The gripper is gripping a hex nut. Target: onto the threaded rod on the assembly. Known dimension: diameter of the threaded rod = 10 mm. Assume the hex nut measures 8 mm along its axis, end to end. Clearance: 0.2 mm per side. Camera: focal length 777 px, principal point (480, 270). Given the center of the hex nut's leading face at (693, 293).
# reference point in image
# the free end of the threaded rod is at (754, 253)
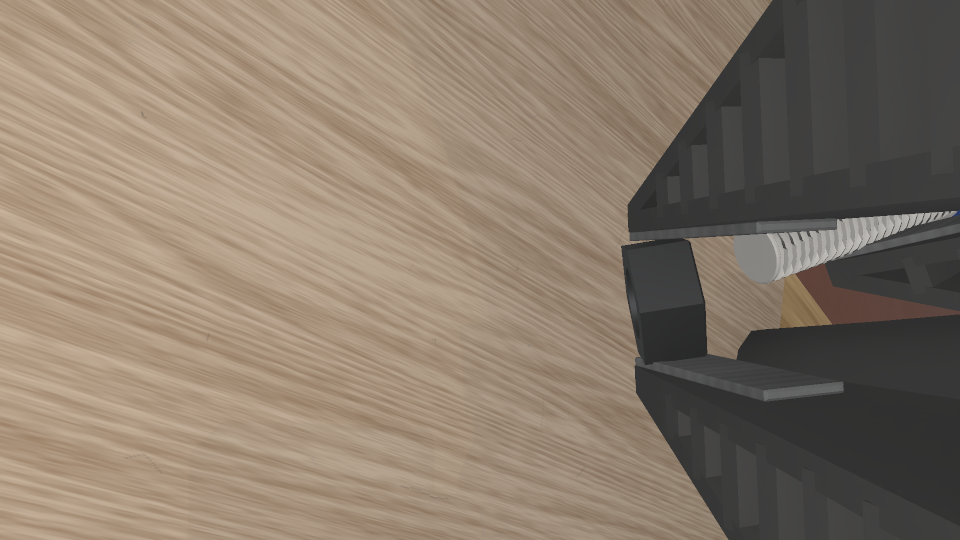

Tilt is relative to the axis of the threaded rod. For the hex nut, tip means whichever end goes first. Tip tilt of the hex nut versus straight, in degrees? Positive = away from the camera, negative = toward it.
-24°

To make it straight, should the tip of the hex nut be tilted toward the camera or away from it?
The tip should be tilted 24° away from the camera.

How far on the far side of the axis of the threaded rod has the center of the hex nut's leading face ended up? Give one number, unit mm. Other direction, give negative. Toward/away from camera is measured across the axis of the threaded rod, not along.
-1.0

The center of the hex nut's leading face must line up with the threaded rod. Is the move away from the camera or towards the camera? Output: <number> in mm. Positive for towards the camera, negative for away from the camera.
-1.0

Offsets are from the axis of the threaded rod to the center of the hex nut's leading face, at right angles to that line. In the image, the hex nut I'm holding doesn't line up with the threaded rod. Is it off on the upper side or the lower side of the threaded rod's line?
lower

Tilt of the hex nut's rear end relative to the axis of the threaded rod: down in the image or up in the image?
Up

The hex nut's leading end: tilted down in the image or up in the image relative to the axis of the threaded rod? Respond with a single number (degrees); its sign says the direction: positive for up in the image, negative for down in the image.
-10
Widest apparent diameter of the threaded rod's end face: 65 px
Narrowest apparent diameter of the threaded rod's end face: 41 px
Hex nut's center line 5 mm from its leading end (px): (657, 299)
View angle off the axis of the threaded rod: 53°
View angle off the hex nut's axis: 81°
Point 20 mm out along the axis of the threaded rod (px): (640, 292)
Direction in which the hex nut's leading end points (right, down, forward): [0.98, -0.16, -0.11]
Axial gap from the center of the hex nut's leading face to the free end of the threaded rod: 12.9 mm
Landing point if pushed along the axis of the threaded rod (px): (764, 268)
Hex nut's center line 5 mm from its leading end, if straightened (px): (663, 304)
